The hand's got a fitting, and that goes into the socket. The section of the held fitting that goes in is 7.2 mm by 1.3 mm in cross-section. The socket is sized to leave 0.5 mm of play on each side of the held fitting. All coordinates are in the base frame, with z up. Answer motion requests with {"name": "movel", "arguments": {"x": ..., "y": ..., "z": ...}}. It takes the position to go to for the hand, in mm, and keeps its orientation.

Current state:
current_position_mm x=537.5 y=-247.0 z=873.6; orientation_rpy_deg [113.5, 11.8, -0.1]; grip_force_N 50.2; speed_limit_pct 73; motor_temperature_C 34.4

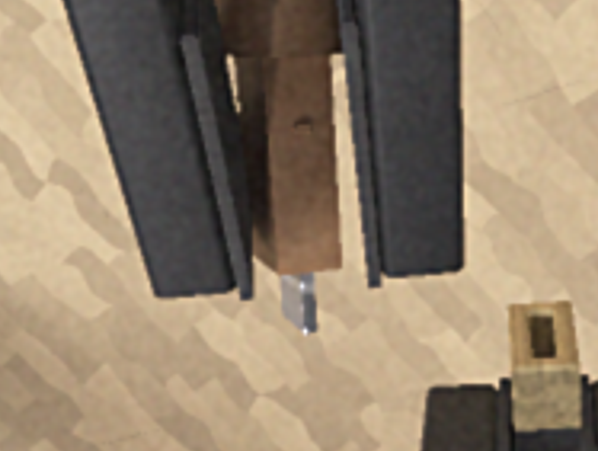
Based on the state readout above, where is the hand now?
x=537.5 y=-247.0 z=873.6
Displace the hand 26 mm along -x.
{"name": "movel", "arguments": {"x": 511.5, "y": -247.0, "z": 873.6}}
